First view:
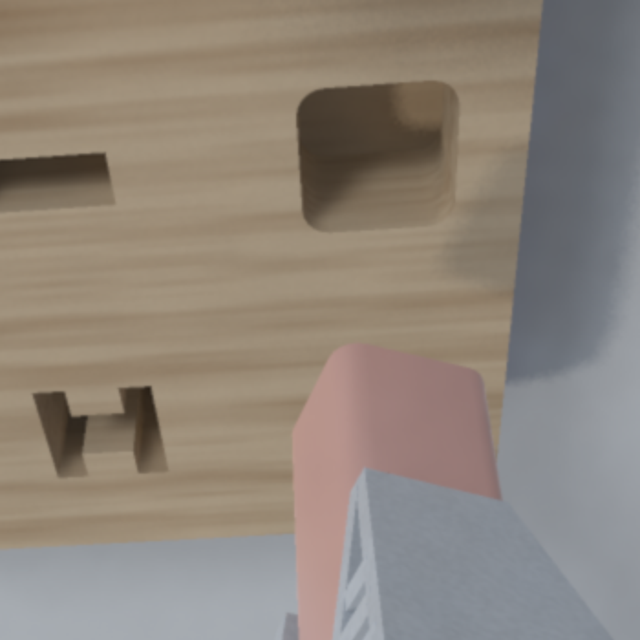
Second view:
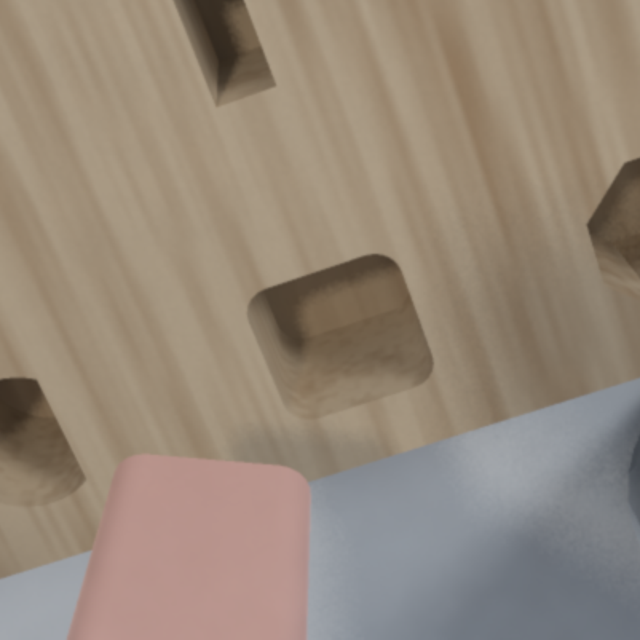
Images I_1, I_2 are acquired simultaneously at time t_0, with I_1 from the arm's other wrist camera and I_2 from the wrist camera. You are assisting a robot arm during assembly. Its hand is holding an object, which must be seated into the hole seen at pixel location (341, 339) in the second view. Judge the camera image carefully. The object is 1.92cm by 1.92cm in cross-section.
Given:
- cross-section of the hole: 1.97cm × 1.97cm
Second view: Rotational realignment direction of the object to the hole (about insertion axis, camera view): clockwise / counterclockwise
counterclockwise
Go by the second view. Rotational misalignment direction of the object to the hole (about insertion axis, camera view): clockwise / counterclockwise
clockwise
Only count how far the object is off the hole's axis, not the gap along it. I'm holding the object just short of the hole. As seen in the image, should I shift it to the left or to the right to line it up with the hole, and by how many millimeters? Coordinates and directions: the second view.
To the right, 15.9 mm
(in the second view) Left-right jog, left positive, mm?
-15.9 mm
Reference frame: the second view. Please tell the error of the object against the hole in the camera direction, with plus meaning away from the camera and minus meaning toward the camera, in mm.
+3.7 mm
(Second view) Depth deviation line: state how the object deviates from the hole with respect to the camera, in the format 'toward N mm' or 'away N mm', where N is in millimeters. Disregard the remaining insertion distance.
away 3.7 mm
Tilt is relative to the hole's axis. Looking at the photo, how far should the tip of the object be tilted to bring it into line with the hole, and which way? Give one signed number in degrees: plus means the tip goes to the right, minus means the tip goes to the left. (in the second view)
-5°
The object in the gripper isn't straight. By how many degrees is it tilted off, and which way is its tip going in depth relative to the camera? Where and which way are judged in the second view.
2°, tip toward the camera
